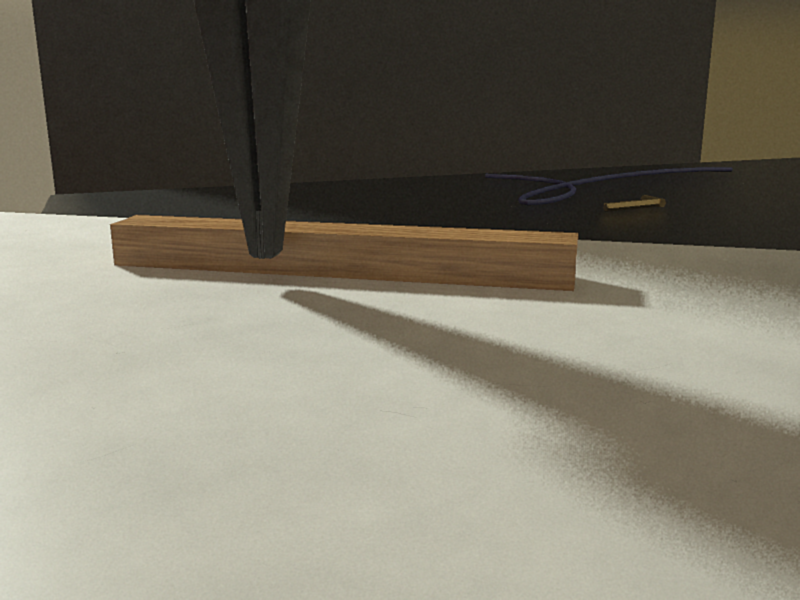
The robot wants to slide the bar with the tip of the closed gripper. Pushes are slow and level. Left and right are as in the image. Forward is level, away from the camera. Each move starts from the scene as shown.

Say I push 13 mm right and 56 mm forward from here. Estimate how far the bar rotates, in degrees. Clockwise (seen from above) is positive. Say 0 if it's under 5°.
24

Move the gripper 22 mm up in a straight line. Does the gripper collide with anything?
No.

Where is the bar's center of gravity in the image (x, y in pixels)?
[336, 250]

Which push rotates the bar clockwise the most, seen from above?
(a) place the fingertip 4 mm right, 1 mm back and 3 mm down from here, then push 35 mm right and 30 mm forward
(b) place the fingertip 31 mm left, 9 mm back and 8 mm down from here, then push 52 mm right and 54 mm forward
(b)

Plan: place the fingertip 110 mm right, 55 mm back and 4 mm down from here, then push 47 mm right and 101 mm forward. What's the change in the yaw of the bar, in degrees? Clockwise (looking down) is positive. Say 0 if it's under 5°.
-23

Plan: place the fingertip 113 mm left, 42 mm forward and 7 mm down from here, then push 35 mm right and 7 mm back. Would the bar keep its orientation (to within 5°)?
Yes
